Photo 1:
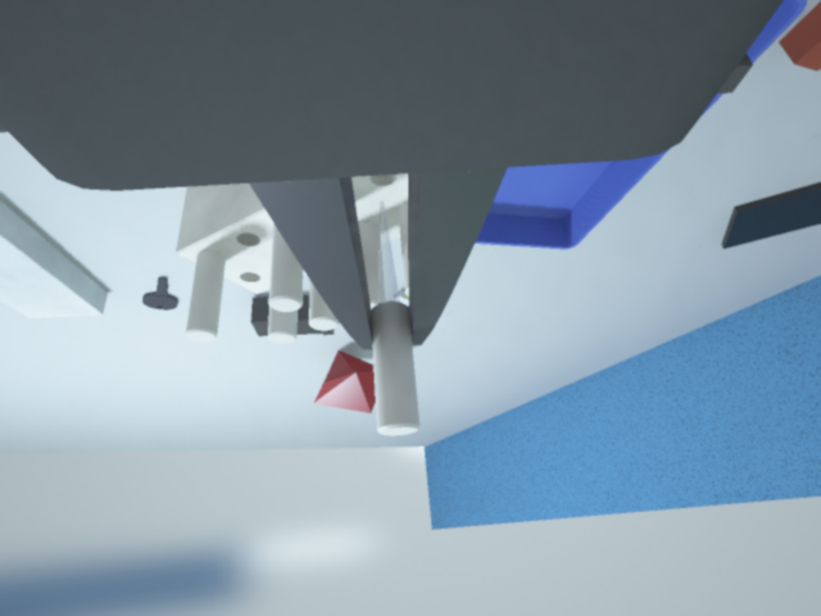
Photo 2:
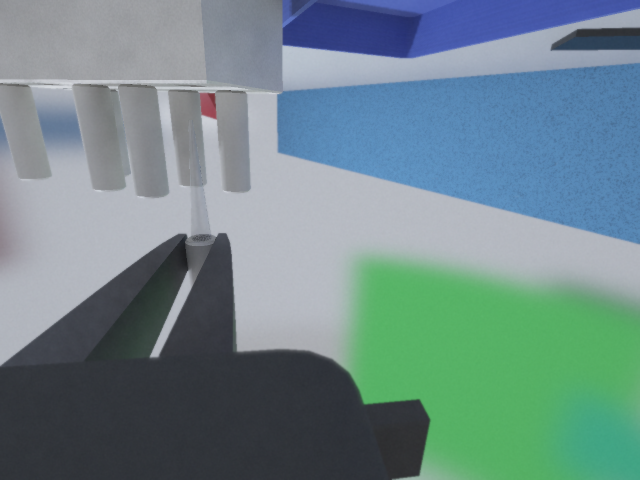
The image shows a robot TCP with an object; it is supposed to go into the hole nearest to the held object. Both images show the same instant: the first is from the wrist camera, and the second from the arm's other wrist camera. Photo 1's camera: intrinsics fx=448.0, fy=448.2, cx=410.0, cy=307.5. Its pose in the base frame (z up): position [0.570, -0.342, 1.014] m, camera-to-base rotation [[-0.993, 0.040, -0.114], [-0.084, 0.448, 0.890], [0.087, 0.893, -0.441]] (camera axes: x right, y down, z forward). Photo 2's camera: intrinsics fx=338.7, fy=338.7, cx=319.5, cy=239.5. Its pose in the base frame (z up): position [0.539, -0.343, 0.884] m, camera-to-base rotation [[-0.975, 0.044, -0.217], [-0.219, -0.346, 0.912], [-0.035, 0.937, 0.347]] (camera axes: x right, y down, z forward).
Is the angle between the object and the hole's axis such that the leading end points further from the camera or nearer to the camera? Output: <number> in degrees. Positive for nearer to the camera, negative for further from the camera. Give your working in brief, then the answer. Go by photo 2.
If it were straight, the object would be seen about 91° from end-on
It's seen about 91° from end-on
Its tail end leans 91 - 91 = 0°
Answer: 0
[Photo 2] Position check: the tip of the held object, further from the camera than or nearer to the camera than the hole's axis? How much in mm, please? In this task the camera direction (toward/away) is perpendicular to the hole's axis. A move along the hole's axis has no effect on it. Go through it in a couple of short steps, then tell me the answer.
Photo 2: leading end at (190, 119), hole at (190, 85)
Photo 1: leading end at (382, 202), hole at (383, 177)
Let g be the gap along the axis, d the offset away from photo 2's camera, and s the offset to the right in photo 2
s ≈ -1.1 mm
In photo 2 it looks 12.6 mm out along the axis: 1.0 g + 0.06 d = 12.6
In photo 1 it looks 10.2 mm out along the axis: 0.74 g + 0.66 d + 0.14 s = 10.2
Solving: g = 12.5 mm, d = 1.7 mm
Answer: Further, 1.7 mm
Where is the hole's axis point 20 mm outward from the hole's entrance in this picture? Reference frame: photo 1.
(386, 213)
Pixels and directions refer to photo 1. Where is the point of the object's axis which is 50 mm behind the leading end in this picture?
(389, 306)
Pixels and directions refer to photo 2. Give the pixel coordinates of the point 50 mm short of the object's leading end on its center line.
(201, 236)
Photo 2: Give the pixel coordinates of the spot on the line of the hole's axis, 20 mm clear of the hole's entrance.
(195, 139)
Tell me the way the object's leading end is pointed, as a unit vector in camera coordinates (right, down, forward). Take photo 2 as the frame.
[0.03, -0.94, -0.35]
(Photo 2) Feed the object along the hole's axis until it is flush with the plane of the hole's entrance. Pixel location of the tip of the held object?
(187, 85)
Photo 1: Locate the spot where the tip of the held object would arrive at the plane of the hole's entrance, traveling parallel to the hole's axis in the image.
(380, 179)
